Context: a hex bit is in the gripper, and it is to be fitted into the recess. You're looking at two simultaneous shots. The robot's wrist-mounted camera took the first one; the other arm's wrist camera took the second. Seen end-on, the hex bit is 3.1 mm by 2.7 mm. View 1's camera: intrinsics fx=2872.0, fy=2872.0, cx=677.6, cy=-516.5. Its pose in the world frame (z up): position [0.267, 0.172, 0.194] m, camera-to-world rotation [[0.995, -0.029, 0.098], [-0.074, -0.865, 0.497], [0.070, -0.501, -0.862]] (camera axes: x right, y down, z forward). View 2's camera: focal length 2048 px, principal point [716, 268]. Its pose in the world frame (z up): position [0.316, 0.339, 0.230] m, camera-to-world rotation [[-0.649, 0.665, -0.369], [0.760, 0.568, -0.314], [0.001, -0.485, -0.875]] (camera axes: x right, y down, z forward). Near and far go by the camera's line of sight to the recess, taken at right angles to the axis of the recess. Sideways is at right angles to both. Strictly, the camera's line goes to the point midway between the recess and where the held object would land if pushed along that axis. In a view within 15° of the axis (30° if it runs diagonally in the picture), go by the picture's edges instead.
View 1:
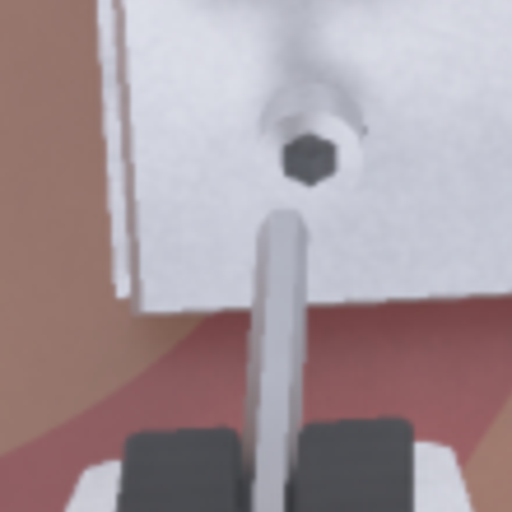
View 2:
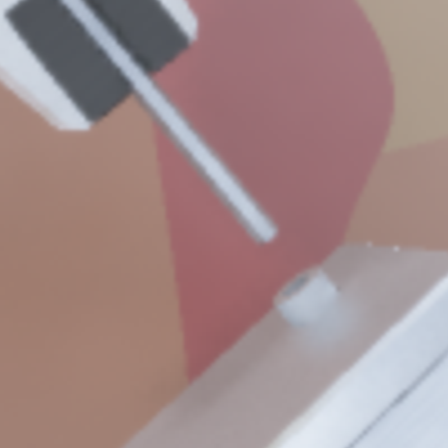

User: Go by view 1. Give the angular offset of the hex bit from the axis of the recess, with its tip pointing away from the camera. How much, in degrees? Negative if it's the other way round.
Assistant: 0

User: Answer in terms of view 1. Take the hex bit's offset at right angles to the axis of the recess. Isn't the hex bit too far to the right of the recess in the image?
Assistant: No

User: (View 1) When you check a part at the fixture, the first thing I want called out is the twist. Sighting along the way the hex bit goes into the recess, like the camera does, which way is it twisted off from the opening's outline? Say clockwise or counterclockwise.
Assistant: counterclockwise

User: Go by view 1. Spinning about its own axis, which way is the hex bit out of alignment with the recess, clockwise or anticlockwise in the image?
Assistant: It's out anticlockwise.
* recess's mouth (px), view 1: [309, 159]
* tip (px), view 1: [283, 227]
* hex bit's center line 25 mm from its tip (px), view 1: [269, 479]
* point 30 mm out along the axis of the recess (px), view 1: [298, 447]
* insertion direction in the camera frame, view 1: [-0.10, -0.28, 0.96]
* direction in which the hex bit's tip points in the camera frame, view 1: [-0.10, -0.28, 0.96]
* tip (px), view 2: [269, 237]
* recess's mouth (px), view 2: [296, 285]
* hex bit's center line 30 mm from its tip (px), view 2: [100, 36]
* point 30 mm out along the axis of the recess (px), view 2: [129, 87]
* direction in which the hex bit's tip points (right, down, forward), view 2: [0.55, 0.75, 0.38]
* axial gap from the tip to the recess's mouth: 6.2 mm
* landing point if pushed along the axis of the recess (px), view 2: [302, 276]
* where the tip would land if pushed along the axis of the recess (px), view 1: [286, 175]
